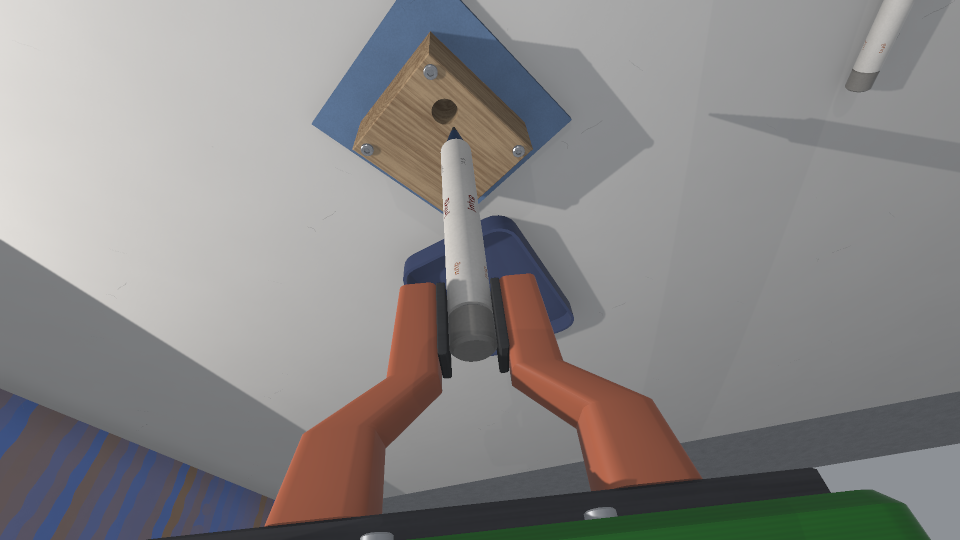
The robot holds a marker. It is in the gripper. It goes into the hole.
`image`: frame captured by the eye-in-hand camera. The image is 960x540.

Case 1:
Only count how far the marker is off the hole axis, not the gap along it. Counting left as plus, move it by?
3.9 mm
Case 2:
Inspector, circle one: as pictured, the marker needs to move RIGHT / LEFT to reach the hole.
Left
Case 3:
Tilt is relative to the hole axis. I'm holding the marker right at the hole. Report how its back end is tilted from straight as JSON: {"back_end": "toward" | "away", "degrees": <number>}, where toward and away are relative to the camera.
{"back_end": "away", "degrees": 2}
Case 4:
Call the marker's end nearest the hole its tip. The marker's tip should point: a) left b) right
b
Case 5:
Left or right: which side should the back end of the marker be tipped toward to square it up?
Left
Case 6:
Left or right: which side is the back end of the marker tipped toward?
Right
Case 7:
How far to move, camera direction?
4.9 mm away from the camera.
